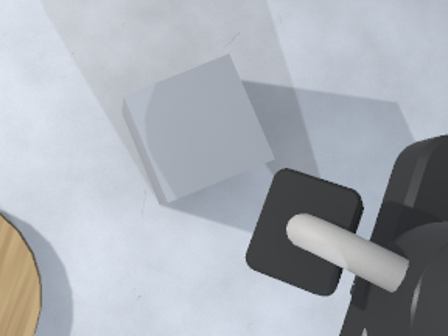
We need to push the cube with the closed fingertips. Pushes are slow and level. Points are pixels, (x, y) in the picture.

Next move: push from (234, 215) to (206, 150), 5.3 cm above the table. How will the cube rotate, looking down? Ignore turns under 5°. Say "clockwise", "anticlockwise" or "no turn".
no turn
